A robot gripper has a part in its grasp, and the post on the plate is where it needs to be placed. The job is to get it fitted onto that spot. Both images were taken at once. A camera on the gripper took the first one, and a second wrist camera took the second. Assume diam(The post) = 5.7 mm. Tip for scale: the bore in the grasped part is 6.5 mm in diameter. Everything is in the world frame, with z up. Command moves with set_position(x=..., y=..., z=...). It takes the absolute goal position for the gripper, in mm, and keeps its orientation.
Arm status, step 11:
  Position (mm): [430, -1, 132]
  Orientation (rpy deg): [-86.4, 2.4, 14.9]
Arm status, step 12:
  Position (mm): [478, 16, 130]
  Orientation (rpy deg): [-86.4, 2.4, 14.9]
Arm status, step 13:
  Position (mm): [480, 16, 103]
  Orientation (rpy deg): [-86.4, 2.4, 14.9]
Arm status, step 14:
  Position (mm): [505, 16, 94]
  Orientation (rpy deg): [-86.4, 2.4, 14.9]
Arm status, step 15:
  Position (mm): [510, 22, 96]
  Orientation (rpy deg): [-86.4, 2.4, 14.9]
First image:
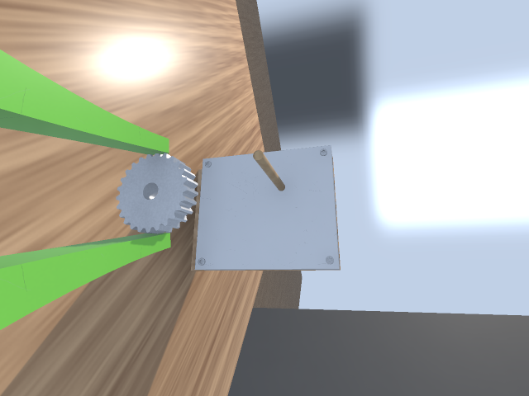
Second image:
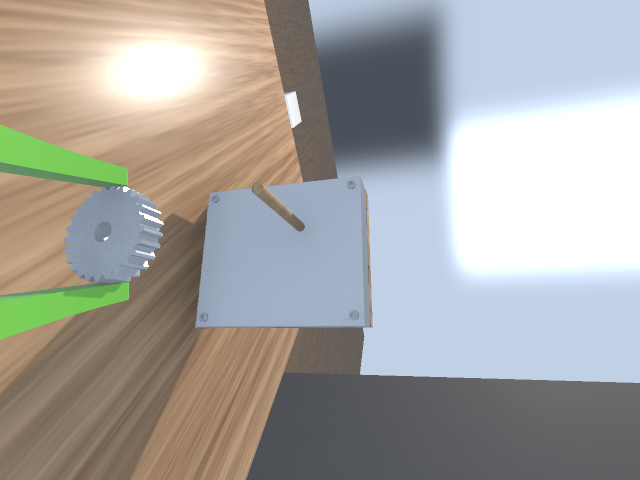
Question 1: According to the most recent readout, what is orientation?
[-86.4, 2.4, 14.9]
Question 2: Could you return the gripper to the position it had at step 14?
set_position(x=505, y=16, z=94)
